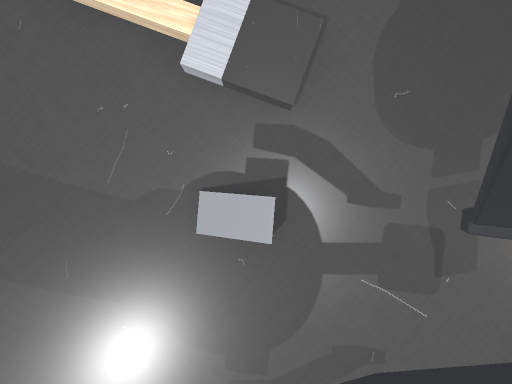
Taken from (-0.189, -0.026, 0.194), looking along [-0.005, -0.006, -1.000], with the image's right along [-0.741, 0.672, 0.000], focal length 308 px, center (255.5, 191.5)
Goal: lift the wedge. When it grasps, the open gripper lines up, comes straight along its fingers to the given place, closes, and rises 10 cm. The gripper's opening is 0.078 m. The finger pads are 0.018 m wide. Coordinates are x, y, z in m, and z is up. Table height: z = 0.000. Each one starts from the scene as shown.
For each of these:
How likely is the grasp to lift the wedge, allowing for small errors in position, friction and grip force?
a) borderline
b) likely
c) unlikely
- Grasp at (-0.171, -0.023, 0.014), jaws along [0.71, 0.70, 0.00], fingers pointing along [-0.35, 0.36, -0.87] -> a
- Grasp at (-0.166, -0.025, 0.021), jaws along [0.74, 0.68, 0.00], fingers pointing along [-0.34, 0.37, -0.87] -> c
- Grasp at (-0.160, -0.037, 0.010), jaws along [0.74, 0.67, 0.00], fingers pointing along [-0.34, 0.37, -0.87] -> c
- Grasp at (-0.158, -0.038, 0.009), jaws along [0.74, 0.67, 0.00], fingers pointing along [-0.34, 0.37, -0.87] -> c
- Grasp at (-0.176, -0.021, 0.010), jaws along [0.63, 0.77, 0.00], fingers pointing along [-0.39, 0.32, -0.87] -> b
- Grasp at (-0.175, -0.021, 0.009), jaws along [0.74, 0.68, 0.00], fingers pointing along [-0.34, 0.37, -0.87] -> b
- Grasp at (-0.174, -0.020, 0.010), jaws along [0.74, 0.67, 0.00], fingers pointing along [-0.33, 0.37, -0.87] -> b
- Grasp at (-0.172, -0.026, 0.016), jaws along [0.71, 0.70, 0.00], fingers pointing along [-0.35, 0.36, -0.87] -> c
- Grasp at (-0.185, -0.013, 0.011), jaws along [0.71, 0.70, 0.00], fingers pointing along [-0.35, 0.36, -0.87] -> b
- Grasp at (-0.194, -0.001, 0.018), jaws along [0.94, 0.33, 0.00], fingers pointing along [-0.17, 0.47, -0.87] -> c
